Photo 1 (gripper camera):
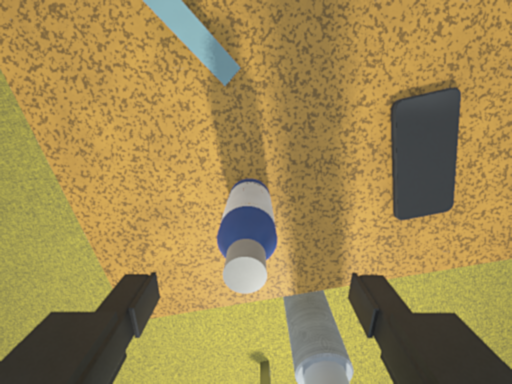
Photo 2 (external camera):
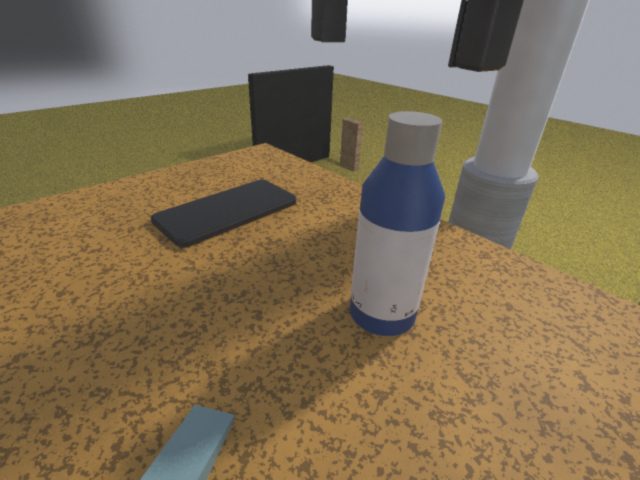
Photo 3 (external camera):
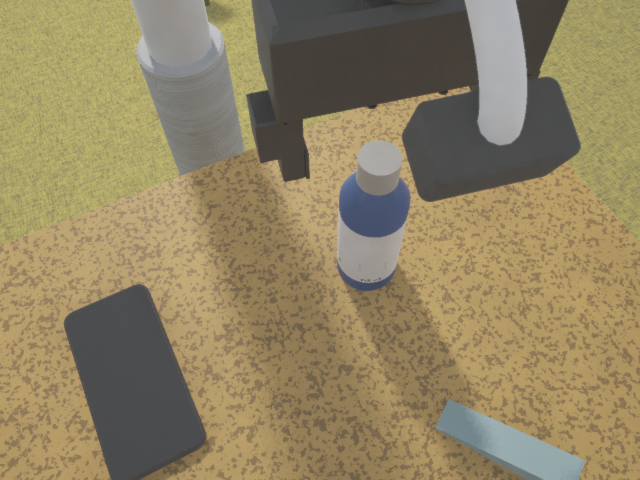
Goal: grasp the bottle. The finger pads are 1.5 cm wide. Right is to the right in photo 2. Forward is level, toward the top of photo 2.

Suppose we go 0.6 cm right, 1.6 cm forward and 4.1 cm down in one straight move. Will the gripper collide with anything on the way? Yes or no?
No
